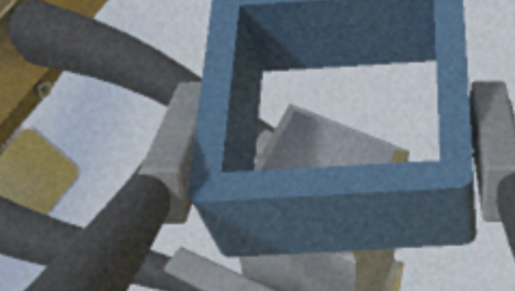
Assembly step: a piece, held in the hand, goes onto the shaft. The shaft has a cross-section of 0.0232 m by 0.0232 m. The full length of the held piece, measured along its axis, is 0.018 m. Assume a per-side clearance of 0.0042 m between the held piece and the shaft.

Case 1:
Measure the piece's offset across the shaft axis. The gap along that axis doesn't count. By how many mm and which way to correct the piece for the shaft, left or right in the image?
5 mm left
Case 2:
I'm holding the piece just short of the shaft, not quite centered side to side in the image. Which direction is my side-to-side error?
Rightward.
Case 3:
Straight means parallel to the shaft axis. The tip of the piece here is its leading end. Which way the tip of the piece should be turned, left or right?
It should be turned to the left.
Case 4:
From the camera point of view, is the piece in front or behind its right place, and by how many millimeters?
Behind, 4 mm
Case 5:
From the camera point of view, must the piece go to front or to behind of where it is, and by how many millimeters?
To front, 4 mm
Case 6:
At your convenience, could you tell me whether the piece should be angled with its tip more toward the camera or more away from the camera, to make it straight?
Away
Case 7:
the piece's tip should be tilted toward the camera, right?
no
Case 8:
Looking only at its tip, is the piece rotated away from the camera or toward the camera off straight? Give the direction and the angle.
Toward the camera, 4°
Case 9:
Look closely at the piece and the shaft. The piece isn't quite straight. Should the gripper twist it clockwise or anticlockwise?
clockwise
